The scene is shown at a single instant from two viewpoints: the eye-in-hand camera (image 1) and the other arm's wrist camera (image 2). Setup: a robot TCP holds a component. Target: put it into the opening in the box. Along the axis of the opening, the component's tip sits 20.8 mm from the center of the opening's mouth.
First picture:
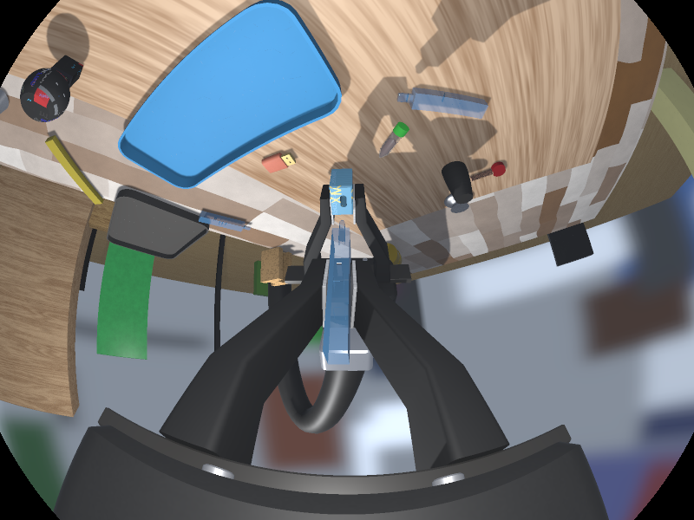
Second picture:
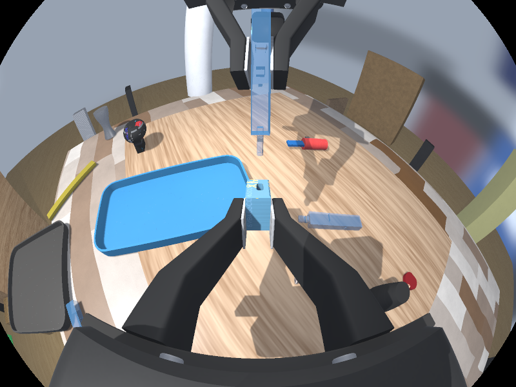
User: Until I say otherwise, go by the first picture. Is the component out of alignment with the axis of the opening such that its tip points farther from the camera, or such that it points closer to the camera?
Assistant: Farther
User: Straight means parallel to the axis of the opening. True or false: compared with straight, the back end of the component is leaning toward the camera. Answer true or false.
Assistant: true
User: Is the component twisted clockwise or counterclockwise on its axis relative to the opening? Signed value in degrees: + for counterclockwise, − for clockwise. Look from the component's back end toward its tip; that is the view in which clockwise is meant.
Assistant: 1
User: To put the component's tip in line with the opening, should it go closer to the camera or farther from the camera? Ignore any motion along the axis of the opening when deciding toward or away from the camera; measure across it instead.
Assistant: Closer
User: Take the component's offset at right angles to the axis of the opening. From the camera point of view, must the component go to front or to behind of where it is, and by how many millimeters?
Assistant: To front, 2.3 mm
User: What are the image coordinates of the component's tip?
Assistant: (342, 225)
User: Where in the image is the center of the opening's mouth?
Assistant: (343, 201)
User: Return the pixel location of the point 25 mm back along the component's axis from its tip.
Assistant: (341, 257)
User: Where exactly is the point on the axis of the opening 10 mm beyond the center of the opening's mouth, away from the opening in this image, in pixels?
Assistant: (342, 210)
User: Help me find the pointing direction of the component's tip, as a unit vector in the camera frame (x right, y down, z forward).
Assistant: [0.01, -0.74, 0.68]
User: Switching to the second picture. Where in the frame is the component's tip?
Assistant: (260, 154)
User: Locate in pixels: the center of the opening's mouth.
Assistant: (259, 186)
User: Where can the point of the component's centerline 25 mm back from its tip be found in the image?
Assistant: (260, 106)
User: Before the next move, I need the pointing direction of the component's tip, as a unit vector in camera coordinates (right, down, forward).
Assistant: [0.00, 0.89, 0.46]
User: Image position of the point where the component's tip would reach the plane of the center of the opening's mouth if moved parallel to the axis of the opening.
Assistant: (259, 188)
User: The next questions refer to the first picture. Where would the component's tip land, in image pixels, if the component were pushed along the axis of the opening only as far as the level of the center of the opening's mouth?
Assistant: (343, 204)
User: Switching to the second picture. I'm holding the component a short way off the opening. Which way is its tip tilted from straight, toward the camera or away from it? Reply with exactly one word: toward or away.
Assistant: toward
